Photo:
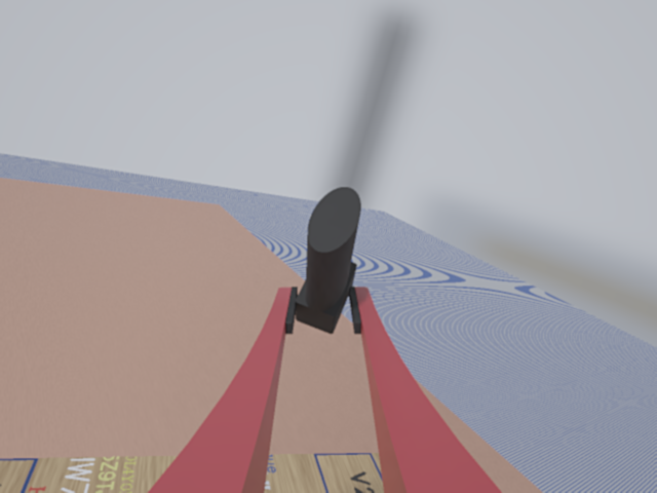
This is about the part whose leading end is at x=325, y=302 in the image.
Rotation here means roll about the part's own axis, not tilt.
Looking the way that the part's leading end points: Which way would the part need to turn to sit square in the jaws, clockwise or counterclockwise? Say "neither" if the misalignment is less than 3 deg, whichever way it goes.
Counterclockwise

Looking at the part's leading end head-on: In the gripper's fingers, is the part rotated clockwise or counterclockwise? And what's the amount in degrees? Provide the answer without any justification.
Counterclockwise, 21.8 deg

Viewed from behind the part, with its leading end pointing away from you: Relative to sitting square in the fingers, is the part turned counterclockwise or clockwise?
Clockwise

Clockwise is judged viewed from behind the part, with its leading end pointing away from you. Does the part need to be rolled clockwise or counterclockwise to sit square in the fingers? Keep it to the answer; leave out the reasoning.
Counterclockwise
